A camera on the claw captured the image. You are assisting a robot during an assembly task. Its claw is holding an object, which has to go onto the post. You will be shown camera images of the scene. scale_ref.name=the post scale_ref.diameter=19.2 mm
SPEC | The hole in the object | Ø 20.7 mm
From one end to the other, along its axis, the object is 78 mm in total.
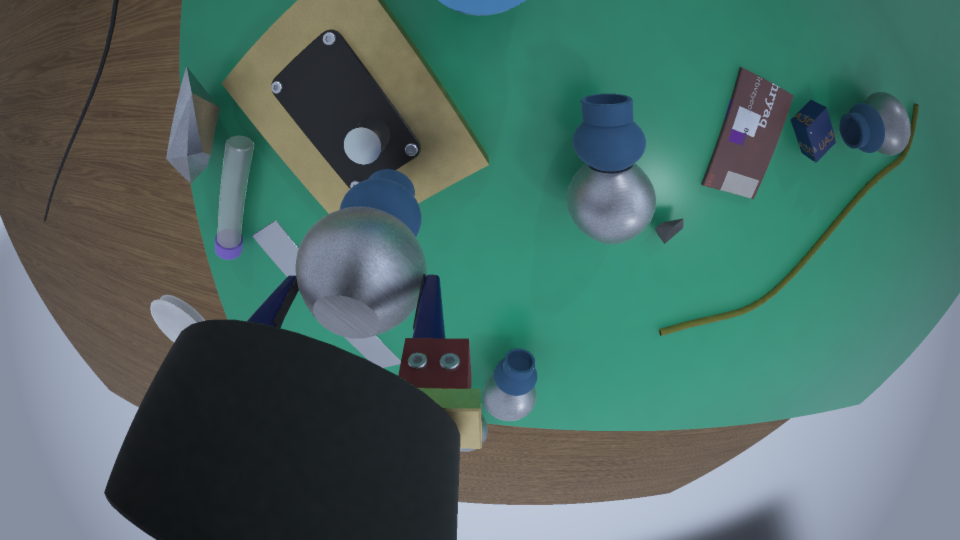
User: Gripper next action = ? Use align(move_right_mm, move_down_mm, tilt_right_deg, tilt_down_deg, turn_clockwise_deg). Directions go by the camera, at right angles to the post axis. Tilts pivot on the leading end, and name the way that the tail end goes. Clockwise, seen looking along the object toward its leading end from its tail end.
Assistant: align(-12.0, -23.3, 0, -5, 0)

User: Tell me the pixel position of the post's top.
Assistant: [362, 146]

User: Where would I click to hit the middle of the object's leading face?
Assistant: [390, 191]

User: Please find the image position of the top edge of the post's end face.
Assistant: [359, 127]

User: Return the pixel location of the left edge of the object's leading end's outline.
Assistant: [366, 192]

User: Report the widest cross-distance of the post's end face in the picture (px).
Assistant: 38

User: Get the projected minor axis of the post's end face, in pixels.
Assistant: 35

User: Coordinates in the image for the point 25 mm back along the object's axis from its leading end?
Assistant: [378, 221]

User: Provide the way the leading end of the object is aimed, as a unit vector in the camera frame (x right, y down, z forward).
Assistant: [0.00, -0.70, 0.71]

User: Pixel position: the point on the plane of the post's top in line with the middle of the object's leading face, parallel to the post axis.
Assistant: [391, 188]

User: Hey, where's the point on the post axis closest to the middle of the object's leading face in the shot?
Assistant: [360, 148]
